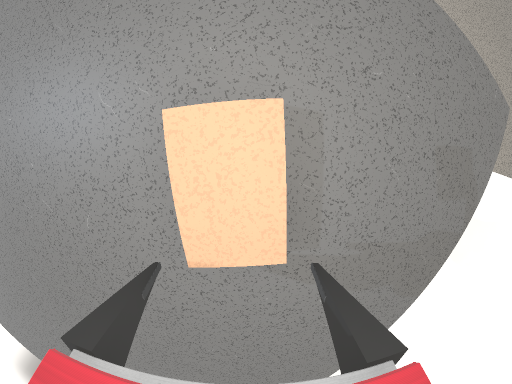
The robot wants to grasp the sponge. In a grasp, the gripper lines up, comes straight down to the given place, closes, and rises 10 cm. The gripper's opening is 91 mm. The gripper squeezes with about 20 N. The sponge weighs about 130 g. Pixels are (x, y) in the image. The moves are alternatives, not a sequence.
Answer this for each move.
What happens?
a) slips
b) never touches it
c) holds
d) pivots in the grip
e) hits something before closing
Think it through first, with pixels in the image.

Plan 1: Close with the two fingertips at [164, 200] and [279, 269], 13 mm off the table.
Way in: clear.
The fingers overlap it by 13 mm from their tips.
They meet a corner or a slope.
That's too steep for friction to hold.
Answer: a

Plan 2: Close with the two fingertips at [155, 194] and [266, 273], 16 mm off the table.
Way in: clear.
The fingers overlap it by 11 mm from their tips.
They meet a corner or a slope.
That's too steep for friction to hold.
Answer: a

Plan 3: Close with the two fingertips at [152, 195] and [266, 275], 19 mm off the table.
Way in: clear.
The fingers overlap it by 8 mm from their tips.
They meet a corner or a slope.
That's too steep for friction to hold.
Answer: a

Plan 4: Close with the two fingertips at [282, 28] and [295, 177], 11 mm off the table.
Way in: clear.
Between the pads: nothing. They close 4 mm to the side of it.
Answer: b

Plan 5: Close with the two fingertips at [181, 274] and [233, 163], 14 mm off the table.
Way in: a finger hits the sponge at [229, 165].
Answer: e
